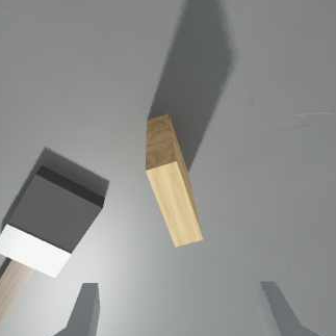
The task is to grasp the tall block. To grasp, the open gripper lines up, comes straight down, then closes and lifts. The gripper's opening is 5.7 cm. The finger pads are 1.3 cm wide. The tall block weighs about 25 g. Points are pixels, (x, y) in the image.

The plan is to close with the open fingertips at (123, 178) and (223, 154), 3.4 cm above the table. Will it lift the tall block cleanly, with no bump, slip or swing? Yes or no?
Yes
